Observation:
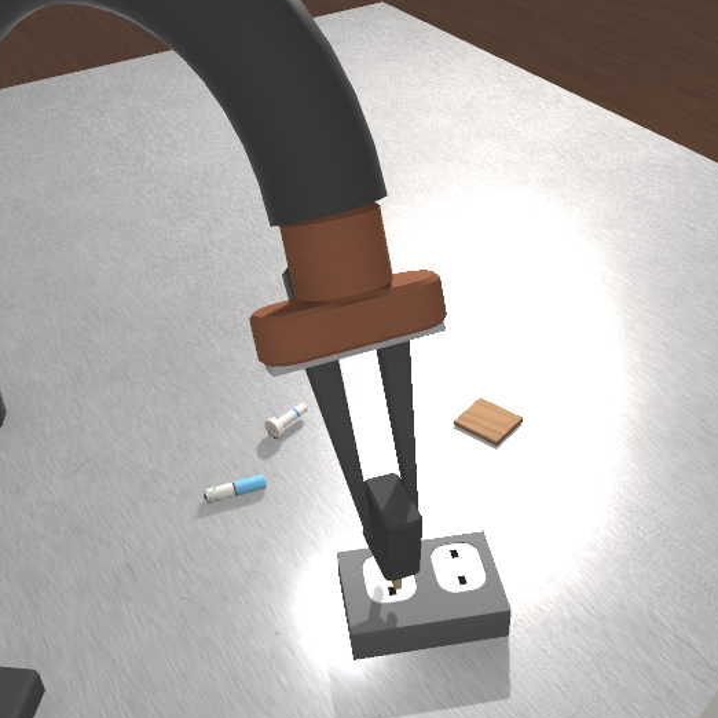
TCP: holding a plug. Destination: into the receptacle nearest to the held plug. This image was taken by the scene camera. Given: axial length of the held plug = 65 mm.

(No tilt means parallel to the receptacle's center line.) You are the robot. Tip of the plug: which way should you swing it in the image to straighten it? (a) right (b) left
a
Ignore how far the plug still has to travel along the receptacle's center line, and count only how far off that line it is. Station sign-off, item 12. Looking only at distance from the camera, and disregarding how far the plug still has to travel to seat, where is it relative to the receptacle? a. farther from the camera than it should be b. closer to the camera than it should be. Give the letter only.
b
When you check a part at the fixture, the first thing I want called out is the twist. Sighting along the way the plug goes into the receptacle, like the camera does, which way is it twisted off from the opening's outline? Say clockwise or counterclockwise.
counterclockwise
